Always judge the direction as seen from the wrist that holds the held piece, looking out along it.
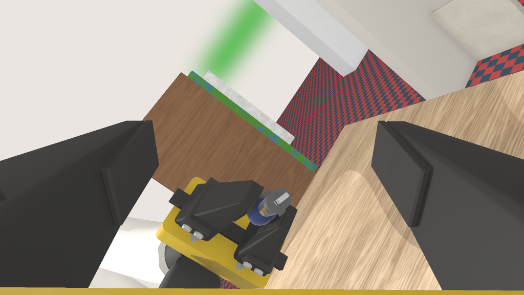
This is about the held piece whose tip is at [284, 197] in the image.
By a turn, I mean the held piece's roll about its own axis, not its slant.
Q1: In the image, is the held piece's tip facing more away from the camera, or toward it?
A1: toward
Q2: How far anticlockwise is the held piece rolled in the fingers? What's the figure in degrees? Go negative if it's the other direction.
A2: +23.0
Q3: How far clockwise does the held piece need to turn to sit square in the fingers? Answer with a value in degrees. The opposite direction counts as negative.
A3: +23.0
